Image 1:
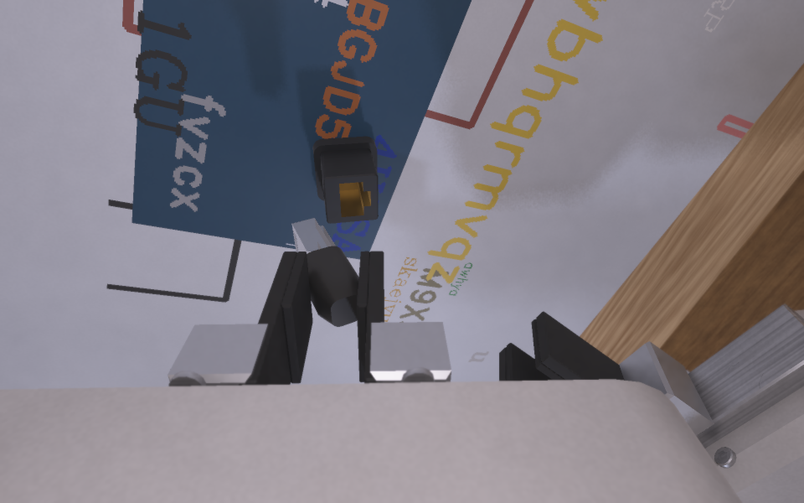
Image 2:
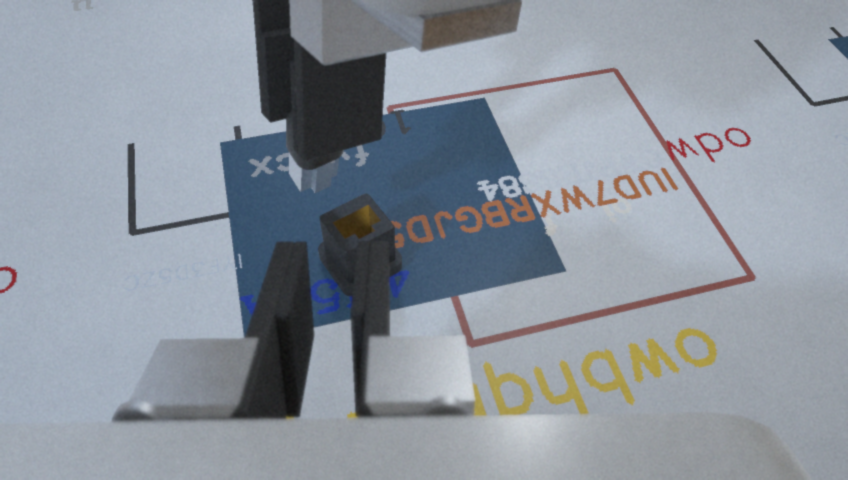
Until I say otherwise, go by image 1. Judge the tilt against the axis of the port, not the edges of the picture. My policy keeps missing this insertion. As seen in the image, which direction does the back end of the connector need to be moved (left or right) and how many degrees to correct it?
Left, 16 degrees

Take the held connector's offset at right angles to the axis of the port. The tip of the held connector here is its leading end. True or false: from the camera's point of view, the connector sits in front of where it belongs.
False

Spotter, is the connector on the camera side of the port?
No

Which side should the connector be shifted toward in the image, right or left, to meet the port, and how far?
Right, 15 mm

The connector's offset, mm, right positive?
-15 mm

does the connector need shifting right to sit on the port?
yes
